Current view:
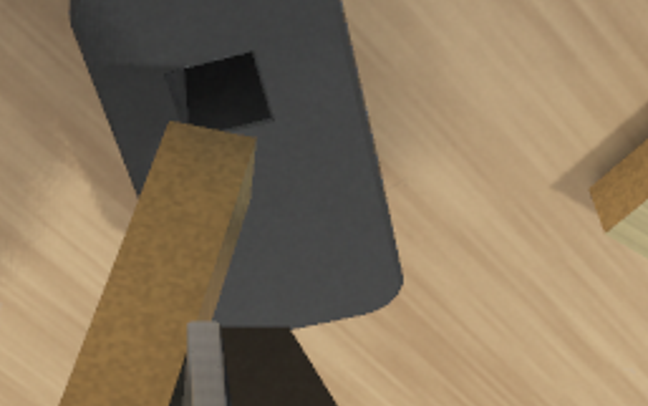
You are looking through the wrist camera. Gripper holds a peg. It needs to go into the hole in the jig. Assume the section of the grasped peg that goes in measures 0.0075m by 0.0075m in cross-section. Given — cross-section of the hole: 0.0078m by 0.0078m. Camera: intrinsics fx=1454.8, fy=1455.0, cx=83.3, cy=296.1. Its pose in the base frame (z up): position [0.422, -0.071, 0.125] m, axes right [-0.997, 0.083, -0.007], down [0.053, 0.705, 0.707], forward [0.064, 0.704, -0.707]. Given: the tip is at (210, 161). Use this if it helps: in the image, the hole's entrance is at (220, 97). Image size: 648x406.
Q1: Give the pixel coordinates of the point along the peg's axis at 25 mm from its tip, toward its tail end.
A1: (129, 389)
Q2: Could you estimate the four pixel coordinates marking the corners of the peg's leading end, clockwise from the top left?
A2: (169, 120), (256, 138), (250, 200), (166, 183)
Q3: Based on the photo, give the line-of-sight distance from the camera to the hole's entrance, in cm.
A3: 13.3 cm
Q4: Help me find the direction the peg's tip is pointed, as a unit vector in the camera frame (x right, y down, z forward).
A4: [0.29, -0.74, 0.61]
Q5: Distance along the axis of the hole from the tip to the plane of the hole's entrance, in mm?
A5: 9.9 mm
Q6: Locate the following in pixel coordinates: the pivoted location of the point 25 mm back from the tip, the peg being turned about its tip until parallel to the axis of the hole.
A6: (228, 381)
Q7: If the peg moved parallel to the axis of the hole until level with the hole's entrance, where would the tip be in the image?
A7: (204, 90)
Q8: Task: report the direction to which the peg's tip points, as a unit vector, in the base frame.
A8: [-0.29, -0.06, -0.95]
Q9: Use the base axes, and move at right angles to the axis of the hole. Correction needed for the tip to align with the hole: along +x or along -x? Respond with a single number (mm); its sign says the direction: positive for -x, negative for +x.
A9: 1.4
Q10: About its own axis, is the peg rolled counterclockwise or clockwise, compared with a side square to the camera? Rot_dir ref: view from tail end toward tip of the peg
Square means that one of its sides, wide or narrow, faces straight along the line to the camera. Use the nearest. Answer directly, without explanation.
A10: counterclockwise
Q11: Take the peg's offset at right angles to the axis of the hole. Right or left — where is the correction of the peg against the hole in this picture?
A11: Right
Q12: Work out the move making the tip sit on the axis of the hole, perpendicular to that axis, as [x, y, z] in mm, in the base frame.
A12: [-1.4, 0.9, 0.0]
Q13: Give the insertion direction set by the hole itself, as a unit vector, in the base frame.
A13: [0.00, 0.00, -1.00]
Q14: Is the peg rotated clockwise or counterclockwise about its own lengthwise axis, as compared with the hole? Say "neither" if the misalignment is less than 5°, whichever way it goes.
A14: clockwise
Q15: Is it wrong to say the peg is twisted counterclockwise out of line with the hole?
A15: Yes
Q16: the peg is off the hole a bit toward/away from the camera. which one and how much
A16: toward, 0.9 mm
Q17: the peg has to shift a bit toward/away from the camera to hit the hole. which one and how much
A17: away, 0.9 mm
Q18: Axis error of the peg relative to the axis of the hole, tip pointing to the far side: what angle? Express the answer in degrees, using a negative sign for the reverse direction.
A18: -3
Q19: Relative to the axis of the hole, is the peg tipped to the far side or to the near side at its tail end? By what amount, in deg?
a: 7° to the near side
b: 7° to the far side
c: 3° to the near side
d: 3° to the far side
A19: d
